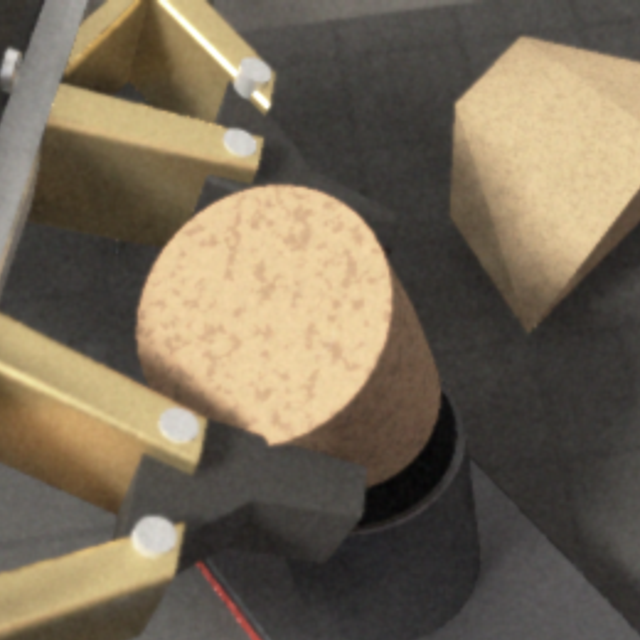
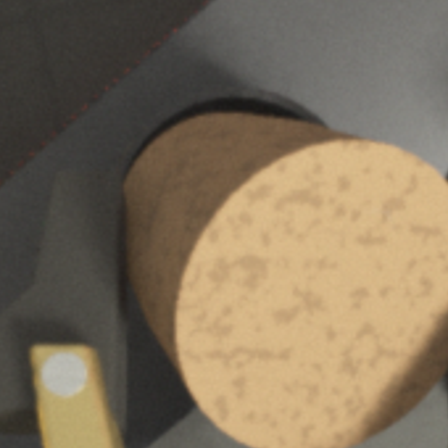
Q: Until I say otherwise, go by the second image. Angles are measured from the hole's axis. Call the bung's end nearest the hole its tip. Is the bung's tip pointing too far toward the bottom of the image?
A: No
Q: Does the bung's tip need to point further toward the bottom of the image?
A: Yes
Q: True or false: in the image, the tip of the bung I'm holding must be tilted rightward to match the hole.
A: True
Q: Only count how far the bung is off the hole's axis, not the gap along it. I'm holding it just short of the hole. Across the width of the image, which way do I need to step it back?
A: To the right.
